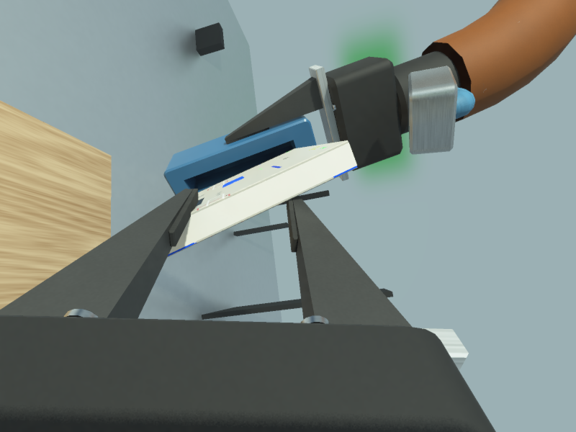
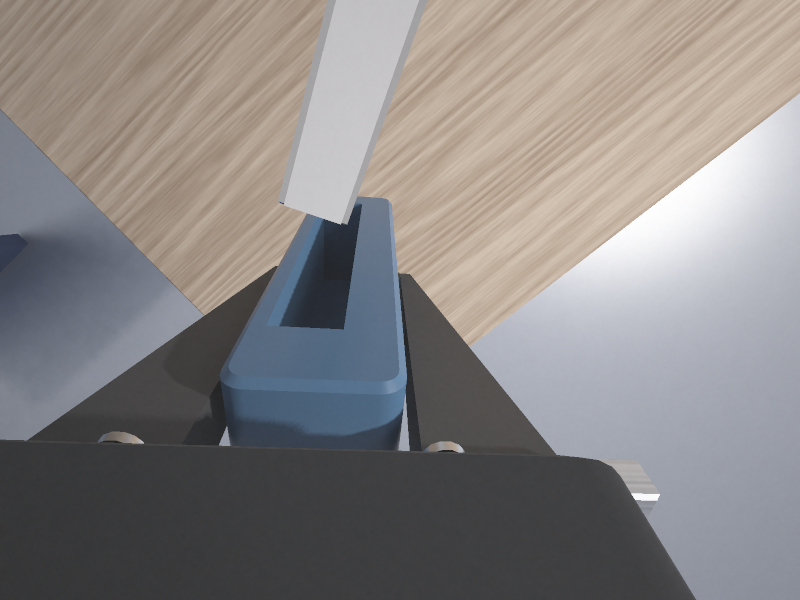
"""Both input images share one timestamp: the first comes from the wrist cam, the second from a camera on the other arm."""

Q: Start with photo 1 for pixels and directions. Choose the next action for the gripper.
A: Tilt the held book's rear end 3 degrees left and 19 degrees to the far side, pivoting on its leading end. Roll it 2 degrees clockwise, as seen from its rear end. Move the held book 0.9 mm right. Then push it straight in.
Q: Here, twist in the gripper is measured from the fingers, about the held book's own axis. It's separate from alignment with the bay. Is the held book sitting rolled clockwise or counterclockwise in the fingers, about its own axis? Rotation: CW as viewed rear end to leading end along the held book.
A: counterclockwise
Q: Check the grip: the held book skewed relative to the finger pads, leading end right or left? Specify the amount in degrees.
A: 7 degrees left
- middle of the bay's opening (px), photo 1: (242, 168)
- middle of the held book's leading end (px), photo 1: (242, 181)
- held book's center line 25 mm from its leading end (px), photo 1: (244, 184)
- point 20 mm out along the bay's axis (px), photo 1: (243, 178)
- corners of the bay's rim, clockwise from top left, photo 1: (183, 180), (293, 139), (298, 156), (192, 195)
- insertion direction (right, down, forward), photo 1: [-0.17, -0.49, 0.86]
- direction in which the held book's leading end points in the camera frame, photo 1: [-0.20, -0.18, 0.96]
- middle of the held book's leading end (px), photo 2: (333, 140)
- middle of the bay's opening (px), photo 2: (330, 244)
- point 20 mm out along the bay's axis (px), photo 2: (331, 169)
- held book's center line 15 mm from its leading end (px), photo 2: (352, 77)
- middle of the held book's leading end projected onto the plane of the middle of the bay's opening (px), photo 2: (332, 243)
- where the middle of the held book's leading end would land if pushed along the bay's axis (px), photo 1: (240, 168)
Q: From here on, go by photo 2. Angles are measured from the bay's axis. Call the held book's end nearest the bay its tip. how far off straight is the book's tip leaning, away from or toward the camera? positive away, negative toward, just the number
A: +10°
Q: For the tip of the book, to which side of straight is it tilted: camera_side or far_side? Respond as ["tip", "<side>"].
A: ["tip", "far_side"]
